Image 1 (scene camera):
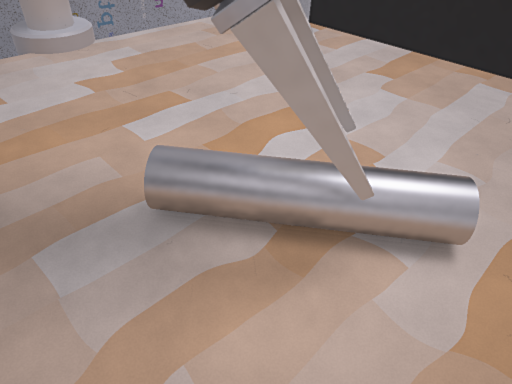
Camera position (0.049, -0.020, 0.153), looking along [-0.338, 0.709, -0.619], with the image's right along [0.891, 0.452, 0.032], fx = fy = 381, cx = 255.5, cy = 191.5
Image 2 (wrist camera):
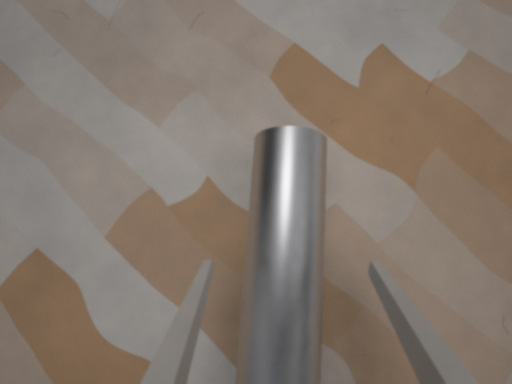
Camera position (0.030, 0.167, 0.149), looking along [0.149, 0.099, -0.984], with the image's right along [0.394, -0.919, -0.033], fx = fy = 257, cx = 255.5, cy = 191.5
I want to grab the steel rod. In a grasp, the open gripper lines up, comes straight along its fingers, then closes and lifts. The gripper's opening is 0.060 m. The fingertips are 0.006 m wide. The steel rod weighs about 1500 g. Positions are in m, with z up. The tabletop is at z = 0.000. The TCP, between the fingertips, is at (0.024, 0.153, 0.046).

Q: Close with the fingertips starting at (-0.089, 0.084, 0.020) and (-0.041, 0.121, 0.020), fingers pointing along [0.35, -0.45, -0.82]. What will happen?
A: A finger hits the steel rod on the way in.
